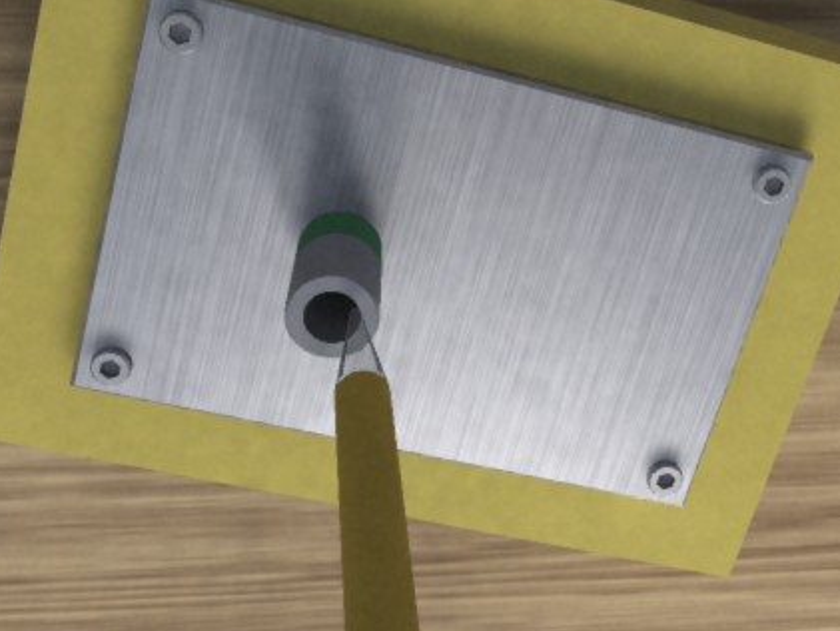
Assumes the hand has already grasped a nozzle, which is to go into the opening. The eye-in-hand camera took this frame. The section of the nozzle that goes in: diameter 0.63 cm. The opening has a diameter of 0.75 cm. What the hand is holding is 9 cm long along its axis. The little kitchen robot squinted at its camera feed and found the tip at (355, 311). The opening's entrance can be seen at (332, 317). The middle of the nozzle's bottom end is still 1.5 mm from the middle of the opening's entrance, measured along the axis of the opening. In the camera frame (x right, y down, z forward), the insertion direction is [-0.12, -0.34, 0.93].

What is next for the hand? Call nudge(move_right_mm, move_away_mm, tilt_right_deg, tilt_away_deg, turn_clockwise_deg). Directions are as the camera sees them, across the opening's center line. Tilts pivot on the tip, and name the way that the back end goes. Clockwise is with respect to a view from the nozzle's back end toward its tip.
nudge(-2.9, 1.8, -4, -3, 0)
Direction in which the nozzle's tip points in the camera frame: [-0.19, -0.39, 0.90]
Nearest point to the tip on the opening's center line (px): (331, 322)
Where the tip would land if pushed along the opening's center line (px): (355, 307)
